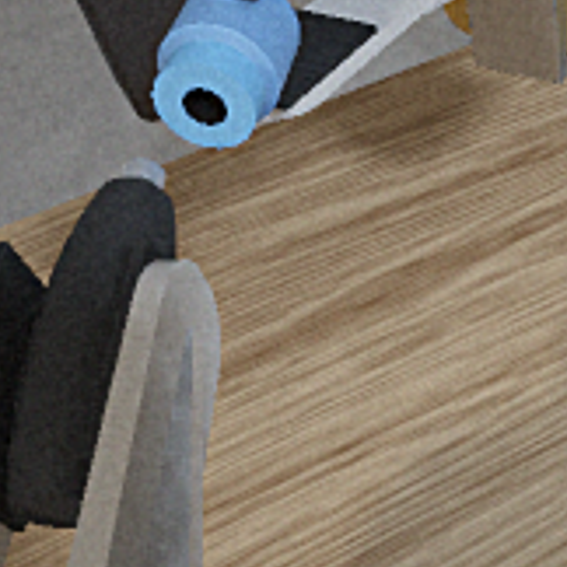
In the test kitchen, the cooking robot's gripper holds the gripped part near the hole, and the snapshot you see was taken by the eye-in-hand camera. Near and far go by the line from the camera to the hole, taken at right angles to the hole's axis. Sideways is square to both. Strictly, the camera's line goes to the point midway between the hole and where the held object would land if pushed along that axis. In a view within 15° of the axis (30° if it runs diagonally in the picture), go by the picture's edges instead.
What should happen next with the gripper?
Tilt the gripped part's tail end 9 deg left and 7 deg to the near side, pivoting on its leading end. Move the gripped part 3.0 mm right and 4.2 mm to the near side. Then push it straight in.
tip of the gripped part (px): (144, 171)
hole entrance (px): (205, 107)
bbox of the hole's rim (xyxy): [182, 88, 227, 125]
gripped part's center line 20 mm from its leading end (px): (111, 300)
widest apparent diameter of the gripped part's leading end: 45 px
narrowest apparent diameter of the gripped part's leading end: 26 px
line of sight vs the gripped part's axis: 50 deg
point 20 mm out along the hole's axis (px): (160, 200)
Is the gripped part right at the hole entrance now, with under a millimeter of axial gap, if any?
no
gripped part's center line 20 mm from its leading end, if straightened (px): (88, 279)
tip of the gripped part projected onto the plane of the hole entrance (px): (172, 117)
